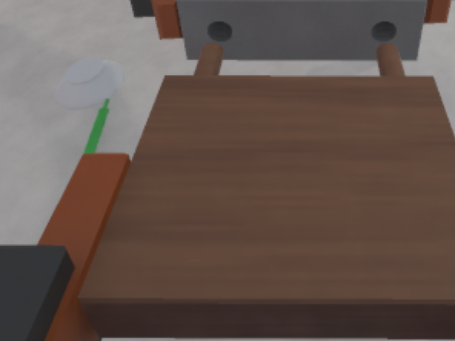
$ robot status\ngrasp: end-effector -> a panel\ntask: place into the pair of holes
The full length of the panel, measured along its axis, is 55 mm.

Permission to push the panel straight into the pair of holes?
Yes. It's lined up and straight, so push it straight in.
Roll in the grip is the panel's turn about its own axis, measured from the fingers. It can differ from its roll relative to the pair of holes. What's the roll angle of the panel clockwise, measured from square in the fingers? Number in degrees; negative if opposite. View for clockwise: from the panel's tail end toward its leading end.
-1
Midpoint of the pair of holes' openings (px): [301, 31]
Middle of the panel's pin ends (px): [299, 50]
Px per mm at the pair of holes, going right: 4.1
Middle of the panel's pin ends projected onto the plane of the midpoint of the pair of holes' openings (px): [300, 32]
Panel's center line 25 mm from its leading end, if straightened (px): [298, 135]
